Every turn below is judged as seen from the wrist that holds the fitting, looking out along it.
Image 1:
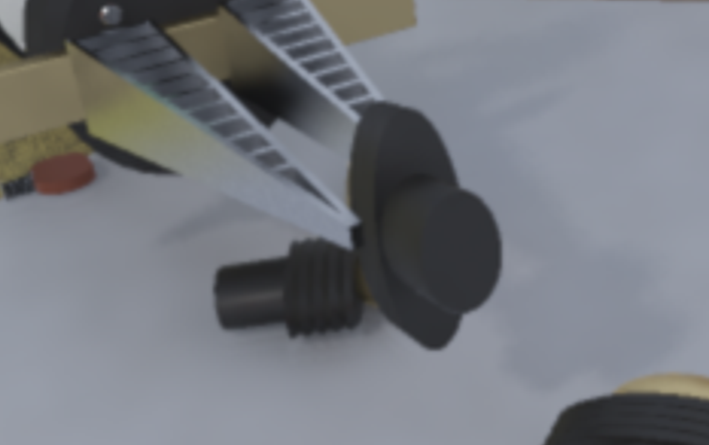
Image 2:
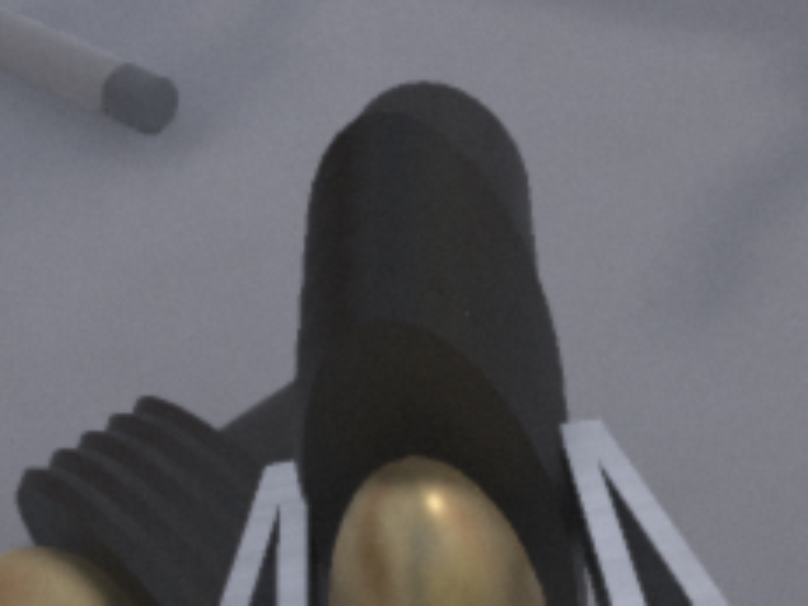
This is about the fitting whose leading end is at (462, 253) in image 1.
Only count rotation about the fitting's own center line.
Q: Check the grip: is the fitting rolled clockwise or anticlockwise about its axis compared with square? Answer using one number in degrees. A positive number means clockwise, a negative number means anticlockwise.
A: -5.1
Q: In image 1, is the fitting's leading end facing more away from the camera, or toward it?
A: Toward
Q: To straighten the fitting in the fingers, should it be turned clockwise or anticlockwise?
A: Clockwise
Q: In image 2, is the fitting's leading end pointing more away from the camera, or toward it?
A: Away
